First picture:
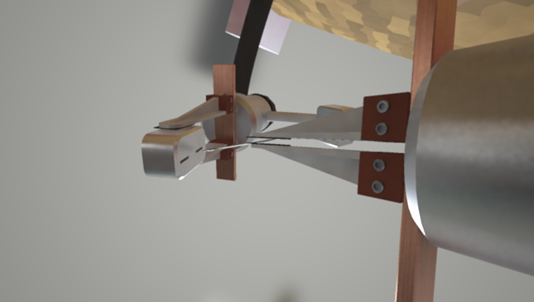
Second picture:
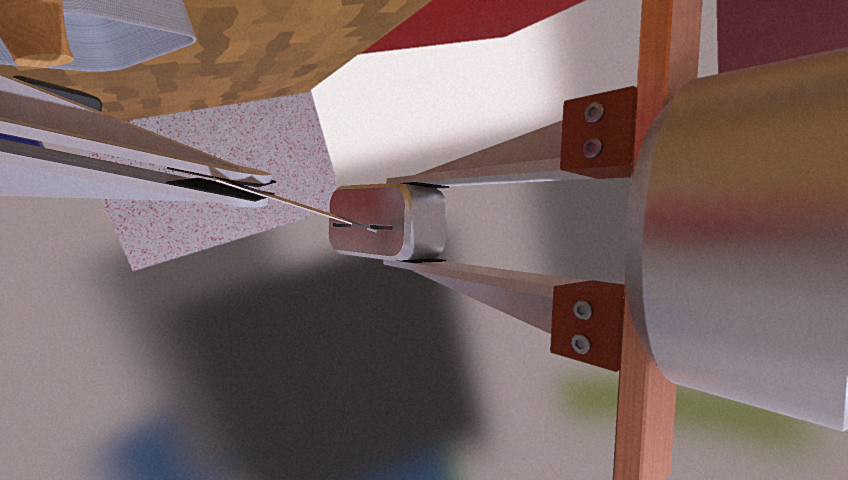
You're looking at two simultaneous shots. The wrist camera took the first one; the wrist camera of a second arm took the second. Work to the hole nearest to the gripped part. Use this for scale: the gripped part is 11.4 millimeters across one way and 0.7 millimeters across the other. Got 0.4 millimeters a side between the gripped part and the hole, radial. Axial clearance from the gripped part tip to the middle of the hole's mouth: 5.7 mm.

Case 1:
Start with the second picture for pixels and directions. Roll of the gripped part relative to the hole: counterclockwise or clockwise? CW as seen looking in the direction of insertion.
clockwise
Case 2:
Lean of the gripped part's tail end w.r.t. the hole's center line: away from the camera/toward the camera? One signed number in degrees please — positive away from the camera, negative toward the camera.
7
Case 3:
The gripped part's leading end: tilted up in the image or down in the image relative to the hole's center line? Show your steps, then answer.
Leading end at [368, 227]
30 mm back along its center line: [288, 201]
If it were straight, that would be at [290, 225]
The difference has a component of 24.3 px up in the image
At about 3.35 px/mm, that's 24.3 / 3.35 = 7.3 mm
Its tail end leans asin(7.3 / 30) = 14° that way, so its leading end points down in the image
Answer: down
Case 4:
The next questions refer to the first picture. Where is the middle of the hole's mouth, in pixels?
[199, 149]
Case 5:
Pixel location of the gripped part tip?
[207, 150]
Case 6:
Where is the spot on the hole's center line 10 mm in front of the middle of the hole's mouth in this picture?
[213, 150]
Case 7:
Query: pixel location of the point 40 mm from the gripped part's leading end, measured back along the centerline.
[260, 141]
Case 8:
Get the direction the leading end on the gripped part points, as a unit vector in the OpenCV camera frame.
[-0.95, 0.14, 0.29]
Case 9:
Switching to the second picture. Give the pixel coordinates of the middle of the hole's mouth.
[380, 227]
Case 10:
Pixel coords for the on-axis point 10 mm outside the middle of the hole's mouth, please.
[358, 226]
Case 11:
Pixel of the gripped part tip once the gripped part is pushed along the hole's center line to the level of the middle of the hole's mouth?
[380, 227]
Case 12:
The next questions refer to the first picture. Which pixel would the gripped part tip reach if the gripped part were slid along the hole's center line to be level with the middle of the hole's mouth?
[199, 150]
